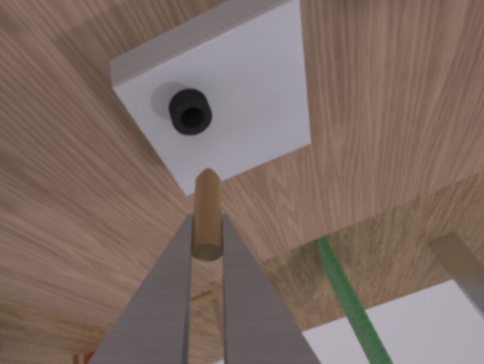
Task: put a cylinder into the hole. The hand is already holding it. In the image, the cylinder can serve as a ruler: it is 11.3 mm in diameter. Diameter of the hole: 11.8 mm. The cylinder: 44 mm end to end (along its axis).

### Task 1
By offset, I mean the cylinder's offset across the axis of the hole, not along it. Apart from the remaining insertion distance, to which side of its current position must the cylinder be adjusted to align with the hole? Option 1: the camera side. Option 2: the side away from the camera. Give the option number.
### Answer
1
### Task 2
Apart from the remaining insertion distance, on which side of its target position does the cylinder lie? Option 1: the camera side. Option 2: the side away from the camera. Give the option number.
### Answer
2
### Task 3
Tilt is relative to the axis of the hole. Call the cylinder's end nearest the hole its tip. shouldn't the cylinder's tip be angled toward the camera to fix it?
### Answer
yes
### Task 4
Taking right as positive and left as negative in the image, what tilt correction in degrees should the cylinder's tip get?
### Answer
-12°
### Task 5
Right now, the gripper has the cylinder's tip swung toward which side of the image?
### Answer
Right
